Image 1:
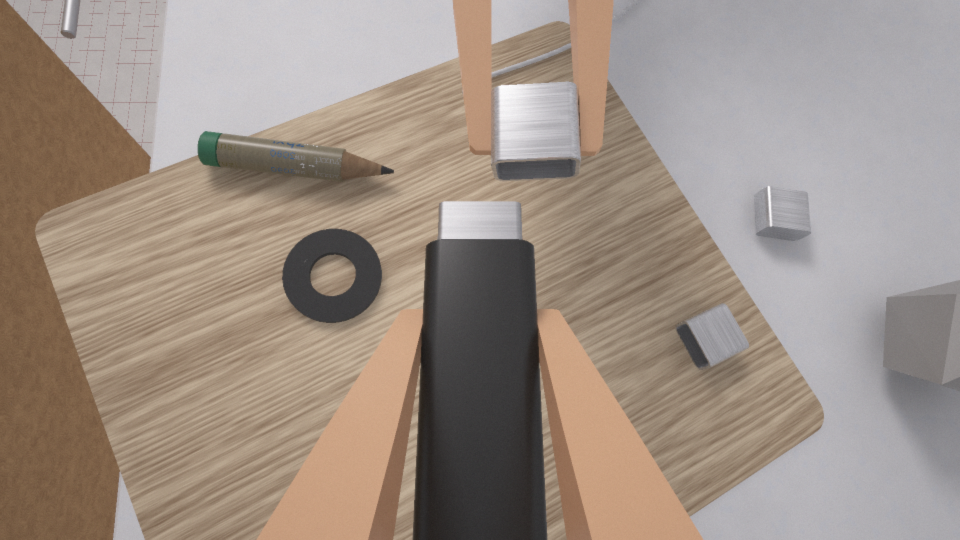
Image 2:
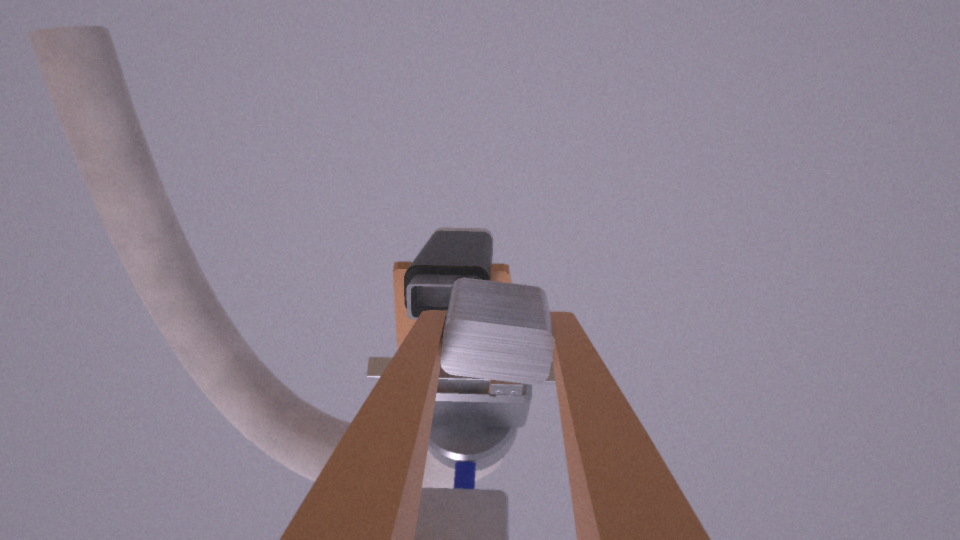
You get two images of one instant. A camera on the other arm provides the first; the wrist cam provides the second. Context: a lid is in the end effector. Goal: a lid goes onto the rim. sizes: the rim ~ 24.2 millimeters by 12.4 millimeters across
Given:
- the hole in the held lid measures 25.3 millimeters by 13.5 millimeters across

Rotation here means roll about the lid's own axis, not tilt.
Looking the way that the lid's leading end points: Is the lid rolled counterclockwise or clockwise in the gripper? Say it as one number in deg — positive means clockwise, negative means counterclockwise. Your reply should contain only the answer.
7
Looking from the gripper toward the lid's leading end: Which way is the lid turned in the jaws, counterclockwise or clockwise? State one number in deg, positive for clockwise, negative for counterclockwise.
7
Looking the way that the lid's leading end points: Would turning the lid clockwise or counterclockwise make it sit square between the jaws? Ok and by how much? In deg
counterclockwise, 7°
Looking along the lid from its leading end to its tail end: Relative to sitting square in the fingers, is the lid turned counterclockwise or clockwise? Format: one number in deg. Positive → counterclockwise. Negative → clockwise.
7
